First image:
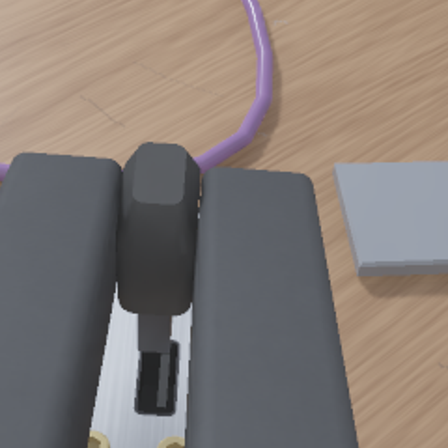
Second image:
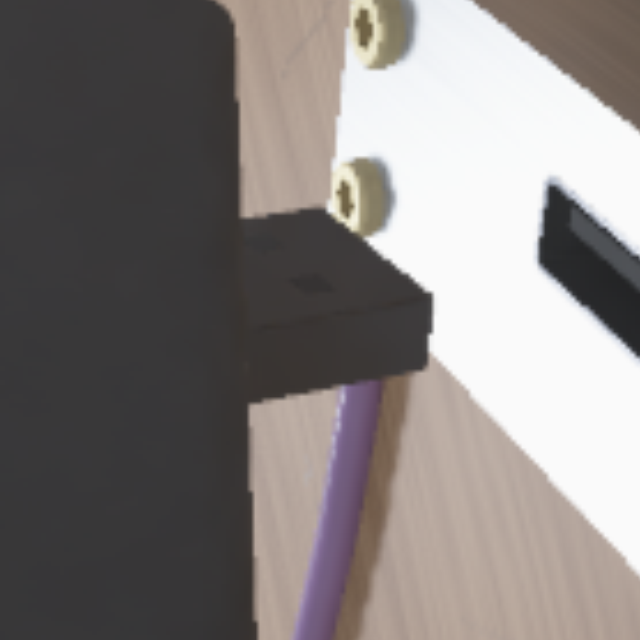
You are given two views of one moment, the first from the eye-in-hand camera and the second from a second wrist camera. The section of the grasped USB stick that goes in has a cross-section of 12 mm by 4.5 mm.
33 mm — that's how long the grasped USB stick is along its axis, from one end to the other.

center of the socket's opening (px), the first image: (157, 376)
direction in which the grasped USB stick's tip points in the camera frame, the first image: [-0.04, 0.56, 0.83]

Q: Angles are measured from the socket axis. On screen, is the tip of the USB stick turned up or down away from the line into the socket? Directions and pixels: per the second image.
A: up

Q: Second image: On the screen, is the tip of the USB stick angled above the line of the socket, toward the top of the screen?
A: Yes

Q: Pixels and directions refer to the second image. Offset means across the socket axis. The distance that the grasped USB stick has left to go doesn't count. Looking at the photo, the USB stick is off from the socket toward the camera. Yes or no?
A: No

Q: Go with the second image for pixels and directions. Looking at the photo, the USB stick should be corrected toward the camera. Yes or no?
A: Yes
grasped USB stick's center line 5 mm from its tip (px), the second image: (294, 299)
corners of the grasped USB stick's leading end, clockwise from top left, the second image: (323, 203), (439, 295), (429, 372), (316, 276)
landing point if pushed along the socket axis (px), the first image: (154, 365)
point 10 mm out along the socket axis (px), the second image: (431, 286)
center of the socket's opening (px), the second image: (596, 268)
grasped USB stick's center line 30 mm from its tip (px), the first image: (159, 185)
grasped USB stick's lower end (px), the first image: (156, 315)
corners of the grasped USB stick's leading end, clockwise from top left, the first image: (144, 278), (175, 280), (169, 354), (137, 351)

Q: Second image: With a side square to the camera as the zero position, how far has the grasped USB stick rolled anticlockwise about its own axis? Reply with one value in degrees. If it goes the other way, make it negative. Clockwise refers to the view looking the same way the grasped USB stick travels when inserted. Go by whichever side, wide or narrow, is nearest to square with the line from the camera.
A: -30
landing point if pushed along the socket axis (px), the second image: (579, 264)

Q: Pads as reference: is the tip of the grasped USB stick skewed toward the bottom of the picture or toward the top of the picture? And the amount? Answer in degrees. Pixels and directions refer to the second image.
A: up, 1 degree

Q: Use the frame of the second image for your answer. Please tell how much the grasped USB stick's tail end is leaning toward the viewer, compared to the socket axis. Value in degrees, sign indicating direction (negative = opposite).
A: +6
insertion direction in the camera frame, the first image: [-0.05, 0.66, 0.75]
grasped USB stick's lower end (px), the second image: (375, 285)
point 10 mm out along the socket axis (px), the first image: (159, 336)

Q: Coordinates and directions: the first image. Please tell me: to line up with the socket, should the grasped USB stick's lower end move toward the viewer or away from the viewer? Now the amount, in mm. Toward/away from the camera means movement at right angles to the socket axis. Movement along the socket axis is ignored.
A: toward, 1.9 mm
